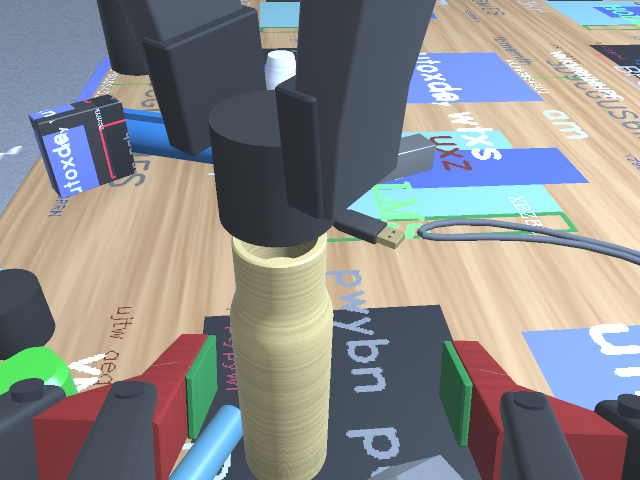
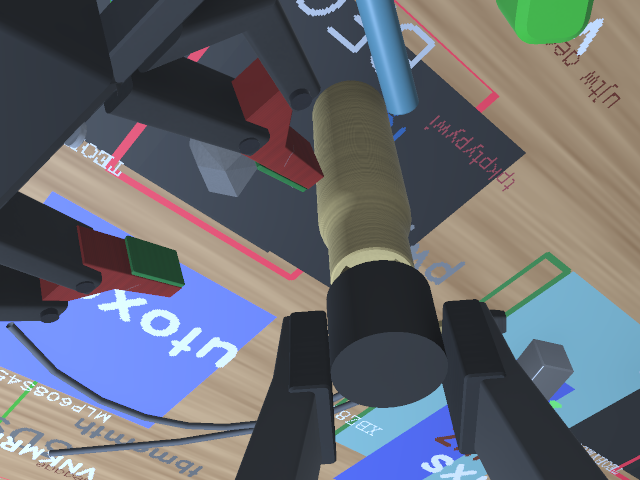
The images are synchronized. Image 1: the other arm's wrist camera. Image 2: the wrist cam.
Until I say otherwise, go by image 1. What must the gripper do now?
Move the held component 1.1 mm closer to the camera. Then push it straight on.
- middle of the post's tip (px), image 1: x=279, y=235
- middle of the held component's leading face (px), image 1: x=278, y=212
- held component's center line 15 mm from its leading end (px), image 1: x=276, y=159
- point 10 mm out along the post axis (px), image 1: x=278, y=203
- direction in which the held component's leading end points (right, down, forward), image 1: [-0.02, 0.79, 0.61]
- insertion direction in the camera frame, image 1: [-0.02, 0.79, 0.61]
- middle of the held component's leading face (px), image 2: x=378, y=298
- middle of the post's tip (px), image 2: x=373, y=280
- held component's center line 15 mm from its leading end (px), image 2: x=384, y=338
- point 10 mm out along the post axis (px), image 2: x=376, y=305
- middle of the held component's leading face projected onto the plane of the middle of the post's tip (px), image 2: x=376, y=282
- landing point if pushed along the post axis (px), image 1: x=279, y=233
